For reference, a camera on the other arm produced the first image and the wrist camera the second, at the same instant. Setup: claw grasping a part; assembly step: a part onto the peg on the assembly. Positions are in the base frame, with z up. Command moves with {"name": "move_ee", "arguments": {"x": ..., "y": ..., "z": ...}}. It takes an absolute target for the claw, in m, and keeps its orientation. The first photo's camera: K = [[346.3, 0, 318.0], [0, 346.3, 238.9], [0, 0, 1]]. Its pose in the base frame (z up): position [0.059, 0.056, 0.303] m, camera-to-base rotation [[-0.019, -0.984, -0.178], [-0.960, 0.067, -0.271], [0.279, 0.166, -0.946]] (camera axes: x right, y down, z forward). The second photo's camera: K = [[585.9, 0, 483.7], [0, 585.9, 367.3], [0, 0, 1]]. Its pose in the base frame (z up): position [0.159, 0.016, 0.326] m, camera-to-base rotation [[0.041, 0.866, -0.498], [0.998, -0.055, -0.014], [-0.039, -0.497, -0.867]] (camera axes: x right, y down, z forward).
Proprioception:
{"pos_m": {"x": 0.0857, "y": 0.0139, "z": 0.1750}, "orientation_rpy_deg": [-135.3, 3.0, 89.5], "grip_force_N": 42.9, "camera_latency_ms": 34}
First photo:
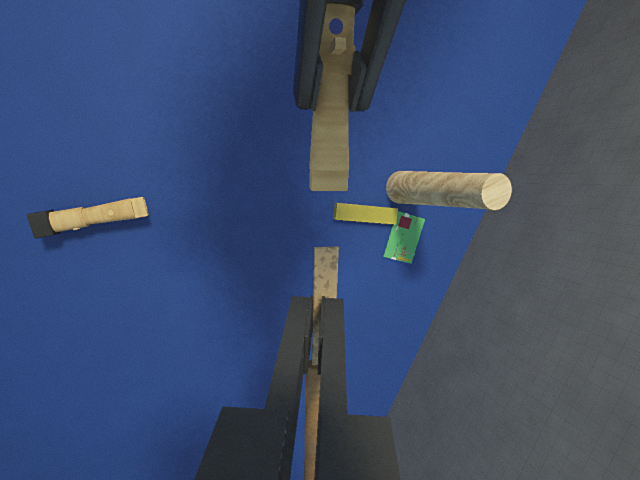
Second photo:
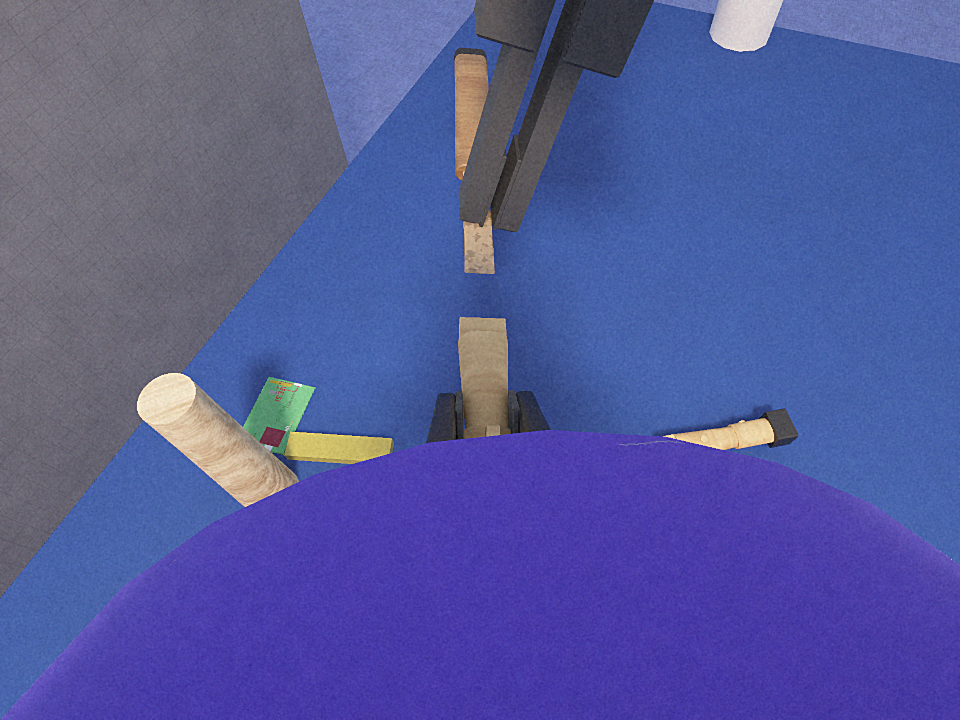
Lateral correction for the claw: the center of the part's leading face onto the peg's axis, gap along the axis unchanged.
{"name": "move_ee", "arguments": {"x": 0.0857, "y": 0.0139, "z": 0.1751}}
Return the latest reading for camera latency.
34 ms
